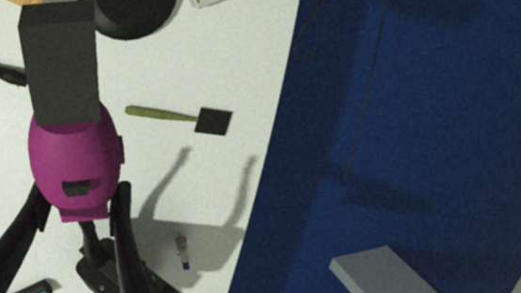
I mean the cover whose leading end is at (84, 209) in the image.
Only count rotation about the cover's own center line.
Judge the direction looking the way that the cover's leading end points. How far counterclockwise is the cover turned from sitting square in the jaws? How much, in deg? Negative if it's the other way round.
10
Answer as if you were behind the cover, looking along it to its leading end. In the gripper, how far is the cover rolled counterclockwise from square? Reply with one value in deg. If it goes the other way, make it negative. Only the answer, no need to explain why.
10
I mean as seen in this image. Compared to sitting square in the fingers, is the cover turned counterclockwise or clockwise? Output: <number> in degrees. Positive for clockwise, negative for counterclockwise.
-10
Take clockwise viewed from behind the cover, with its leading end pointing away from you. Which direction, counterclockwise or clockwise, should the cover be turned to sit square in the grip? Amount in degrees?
clockwise, 10 deg
